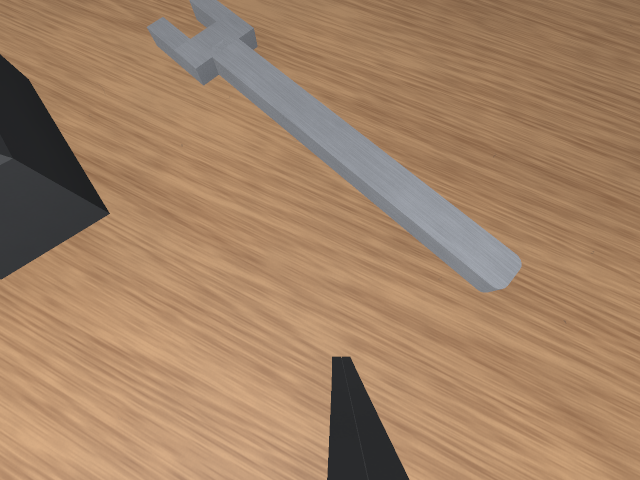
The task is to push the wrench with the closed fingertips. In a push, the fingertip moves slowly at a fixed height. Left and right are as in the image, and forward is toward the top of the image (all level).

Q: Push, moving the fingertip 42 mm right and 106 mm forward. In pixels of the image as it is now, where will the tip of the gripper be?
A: (414, 156)

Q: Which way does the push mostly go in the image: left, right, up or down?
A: up

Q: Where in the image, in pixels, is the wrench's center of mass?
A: (303, 117)

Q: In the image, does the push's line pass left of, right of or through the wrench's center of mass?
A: Right of it

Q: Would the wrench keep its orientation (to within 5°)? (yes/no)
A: no
